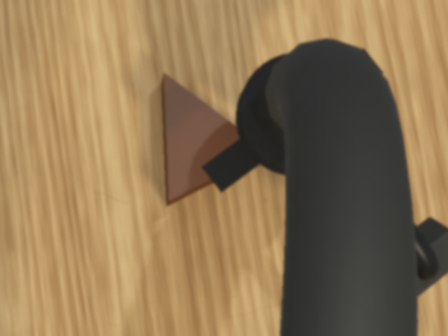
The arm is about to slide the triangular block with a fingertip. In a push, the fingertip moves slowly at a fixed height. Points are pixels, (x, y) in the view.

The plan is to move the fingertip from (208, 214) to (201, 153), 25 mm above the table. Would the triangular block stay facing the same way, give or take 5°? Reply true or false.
true
